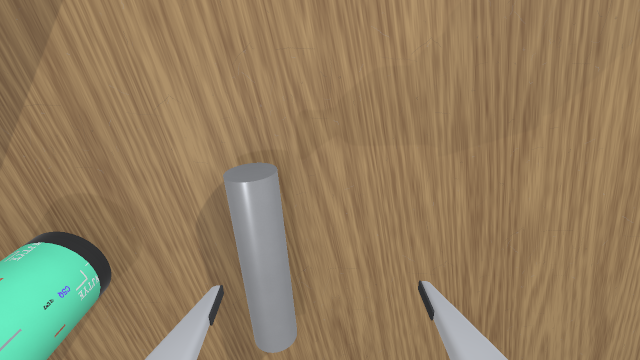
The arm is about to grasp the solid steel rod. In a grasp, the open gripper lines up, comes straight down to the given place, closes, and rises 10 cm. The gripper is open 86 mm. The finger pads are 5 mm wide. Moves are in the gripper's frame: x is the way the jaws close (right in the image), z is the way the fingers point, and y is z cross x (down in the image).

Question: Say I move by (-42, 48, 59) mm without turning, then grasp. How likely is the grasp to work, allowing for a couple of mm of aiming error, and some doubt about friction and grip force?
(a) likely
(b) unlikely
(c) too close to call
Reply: b

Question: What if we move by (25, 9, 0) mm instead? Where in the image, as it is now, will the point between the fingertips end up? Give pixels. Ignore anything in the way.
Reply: (375, 301)

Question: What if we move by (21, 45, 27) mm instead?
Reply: (358, 317)

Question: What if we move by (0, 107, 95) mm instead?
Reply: (321, 311)

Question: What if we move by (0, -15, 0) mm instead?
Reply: (320, 259)

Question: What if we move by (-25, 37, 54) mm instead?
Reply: (281, 275)

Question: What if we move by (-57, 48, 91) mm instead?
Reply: (244, 255)

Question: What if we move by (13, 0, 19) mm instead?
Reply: (346, 260)

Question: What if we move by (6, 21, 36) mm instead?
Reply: (331, 272)
